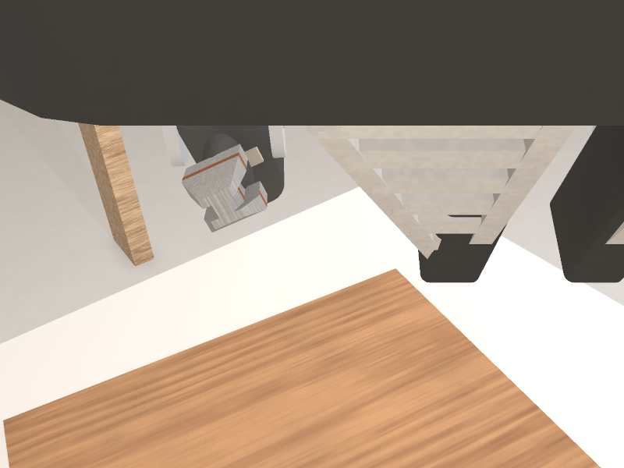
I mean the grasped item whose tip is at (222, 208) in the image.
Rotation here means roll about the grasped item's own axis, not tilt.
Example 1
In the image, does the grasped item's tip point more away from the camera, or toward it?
Toward

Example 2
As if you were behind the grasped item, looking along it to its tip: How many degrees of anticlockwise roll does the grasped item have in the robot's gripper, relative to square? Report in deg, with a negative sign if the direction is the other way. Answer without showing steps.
-20

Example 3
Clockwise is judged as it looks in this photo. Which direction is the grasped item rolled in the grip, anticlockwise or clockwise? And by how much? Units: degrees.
Anticlockwise, 20°
